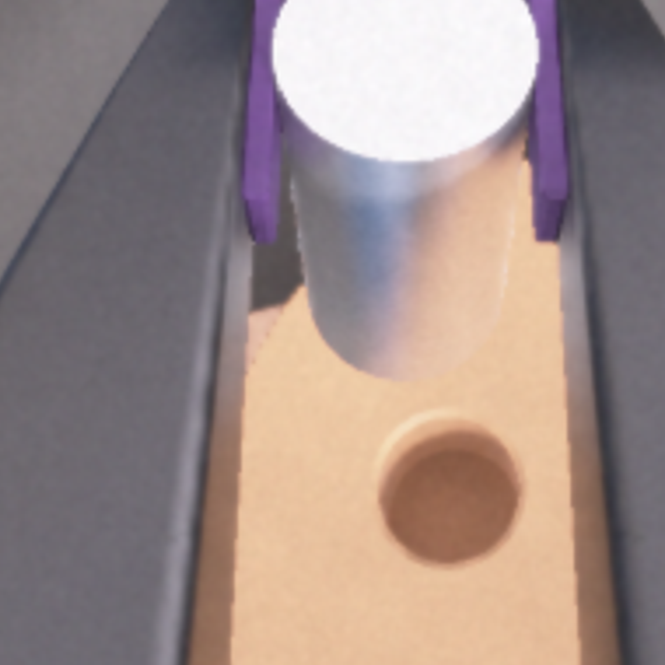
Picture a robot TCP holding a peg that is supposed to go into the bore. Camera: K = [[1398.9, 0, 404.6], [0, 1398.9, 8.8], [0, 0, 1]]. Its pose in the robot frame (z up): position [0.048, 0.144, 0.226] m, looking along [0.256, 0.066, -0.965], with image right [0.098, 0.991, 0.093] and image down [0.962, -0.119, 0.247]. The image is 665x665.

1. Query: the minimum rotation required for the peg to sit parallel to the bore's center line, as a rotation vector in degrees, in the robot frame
[4, 2, 4]
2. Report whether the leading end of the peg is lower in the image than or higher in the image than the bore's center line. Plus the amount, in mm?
higher, 2.6 mm
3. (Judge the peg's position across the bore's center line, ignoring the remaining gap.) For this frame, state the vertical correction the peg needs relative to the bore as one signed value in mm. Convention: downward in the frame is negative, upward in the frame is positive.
-2.6 mm
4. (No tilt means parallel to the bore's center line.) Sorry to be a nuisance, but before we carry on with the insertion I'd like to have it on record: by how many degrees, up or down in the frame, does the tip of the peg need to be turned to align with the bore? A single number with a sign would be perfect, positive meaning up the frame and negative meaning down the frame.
+2.8°
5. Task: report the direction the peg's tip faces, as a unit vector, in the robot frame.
[0.76, -0.01, -0.65]
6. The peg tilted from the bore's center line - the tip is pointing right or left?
left
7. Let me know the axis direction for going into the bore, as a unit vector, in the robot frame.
[0.73, 0.08, -0.67]
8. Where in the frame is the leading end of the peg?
[405, 286]
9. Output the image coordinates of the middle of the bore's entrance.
[447, 486]
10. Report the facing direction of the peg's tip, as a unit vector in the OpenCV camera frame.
[0.00, 0.57, 0.82]
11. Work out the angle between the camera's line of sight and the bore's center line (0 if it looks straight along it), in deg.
13.8°
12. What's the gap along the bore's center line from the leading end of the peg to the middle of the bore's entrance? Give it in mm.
Can't tell exactly when looking along the axis: about 60 to 82 mm. A side view would help.
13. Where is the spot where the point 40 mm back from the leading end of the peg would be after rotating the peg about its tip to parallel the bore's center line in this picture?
[355, 82]
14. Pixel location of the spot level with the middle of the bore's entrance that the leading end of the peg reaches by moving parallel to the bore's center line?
[449, 467]
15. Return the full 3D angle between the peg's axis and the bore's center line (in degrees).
5.8°
